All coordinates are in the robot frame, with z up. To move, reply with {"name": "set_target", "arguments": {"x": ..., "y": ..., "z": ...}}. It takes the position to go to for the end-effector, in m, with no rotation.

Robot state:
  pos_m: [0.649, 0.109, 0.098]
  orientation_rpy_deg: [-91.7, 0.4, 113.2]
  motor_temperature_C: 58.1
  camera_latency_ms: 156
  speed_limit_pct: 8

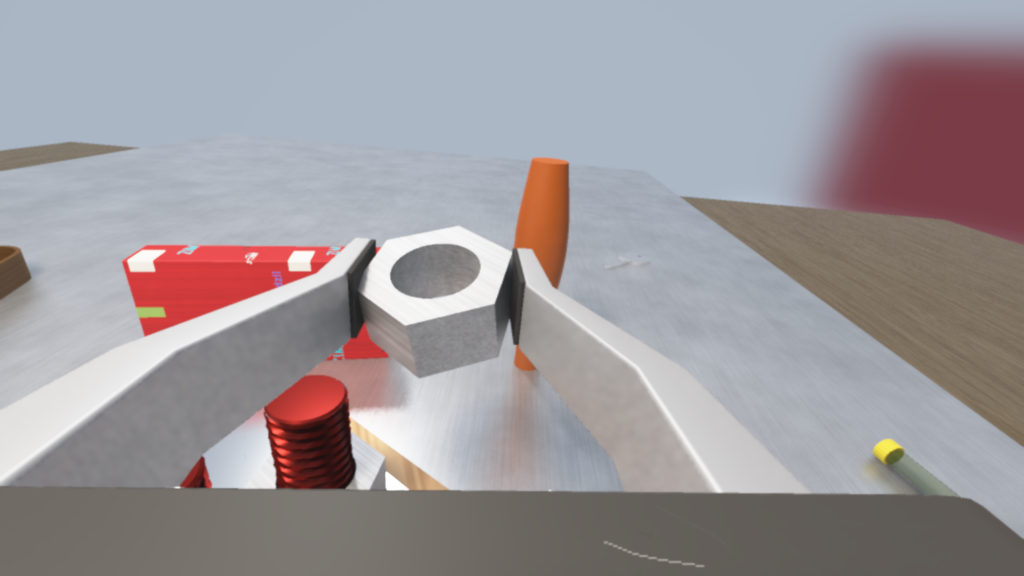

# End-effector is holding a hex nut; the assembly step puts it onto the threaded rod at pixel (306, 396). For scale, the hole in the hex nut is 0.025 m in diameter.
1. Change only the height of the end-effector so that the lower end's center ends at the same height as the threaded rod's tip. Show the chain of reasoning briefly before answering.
Now at [0.649, 0.109, 0.098]
Move by [0.000, 0.000, -0.024]
x: 0.649 + 0.000 = 0.649
y: 0.109 + 0.000 = 0.109
z: 0.098 - 0.024 = 0.074
Answer: {"name": "set_target", "arguments": {"x": 0.649, "y": 0.109, "z": 0.074}}
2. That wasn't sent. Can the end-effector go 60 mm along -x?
{"name": "set_target", "arguments": {"x": 0.589, "y": 0.109, "z": 0.098}}
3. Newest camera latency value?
156 ms
